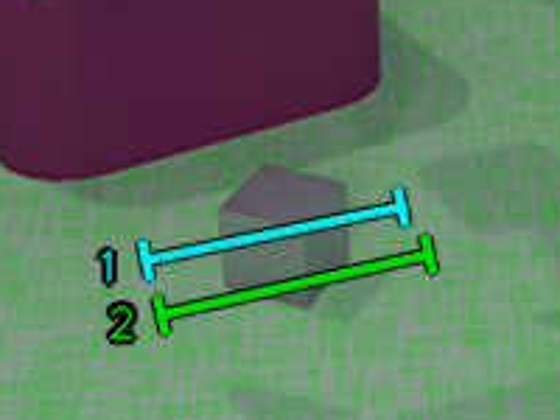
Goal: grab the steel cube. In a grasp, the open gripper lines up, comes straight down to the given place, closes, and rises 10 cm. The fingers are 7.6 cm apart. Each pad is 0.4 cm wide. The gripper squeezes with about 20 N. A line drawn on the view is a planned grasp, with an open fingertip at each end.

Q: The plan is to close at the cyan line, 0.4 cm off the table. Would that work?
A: No
